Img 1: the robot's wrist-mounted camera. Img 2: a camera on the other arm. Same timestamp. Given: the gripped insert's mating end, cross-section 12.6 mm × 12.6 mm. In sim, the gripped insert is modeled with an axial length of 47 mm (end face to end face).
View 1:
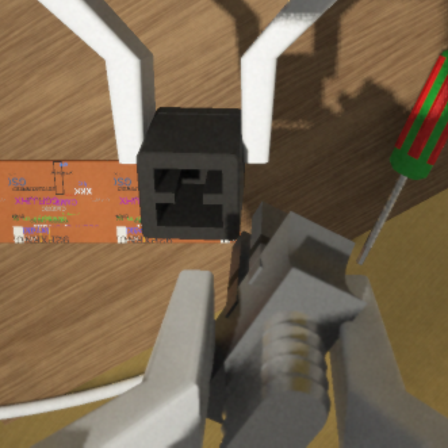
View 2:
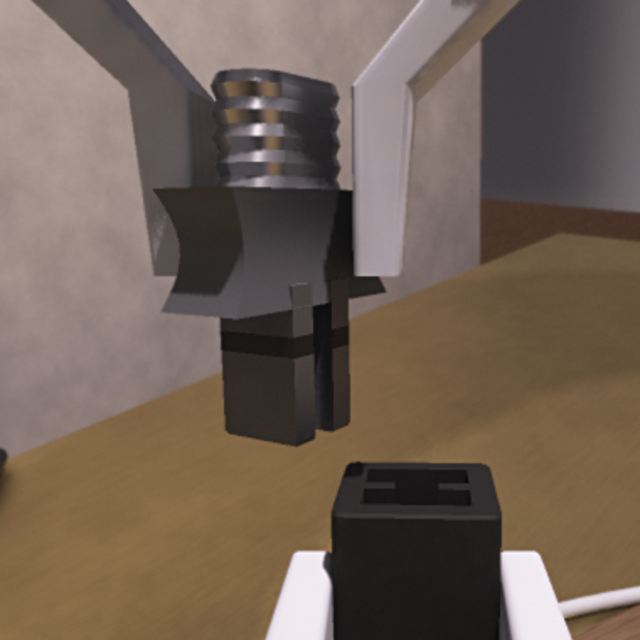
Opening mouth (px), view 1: [188, 198]
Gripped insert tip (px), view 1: [274, 235]
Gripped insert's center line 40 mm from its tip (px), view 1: [273, 395]
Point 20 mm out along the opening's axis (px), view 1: [174, 257]
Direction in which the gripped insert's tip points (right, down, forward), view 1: [0.04, -0.41, 0.91]
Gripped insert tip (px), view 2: [289, 429]
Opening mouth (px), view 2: [416, 486]
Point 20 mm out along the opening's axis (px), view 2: [417, 341]
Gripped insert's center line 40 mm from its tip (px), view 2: [279, 137]
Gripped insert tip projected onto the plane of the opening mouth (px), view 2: [290, 474]
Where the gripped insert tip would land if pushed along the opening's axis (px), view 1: [274, 217]
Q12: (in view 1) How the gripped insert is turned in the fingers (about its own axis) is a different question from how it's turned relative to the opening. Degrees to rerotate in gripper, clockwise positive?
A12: -28°
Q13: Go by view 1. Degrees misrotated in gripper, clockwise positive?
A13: +28°
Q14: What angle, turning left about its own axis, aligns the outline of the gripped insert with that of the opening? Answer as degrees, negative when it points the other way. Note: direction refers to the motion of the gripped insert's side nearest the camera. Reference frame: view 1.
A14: +28
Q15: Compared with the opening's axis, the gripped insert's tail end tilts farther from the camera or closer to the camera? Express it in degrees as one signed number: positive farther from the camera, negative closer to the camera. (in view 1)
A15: -1
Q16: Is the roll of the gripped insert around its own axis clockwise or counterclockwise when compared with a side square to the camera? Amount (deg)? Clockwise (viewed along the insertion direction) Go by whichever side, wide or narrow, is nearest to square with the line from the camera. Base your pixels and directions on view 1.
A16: Clockwise, 30 degrees
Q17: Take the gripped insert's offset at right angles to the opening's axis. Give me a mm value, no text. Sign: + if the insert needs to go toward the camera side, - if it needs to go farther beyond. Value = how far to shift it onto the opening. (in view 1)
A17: 2.2
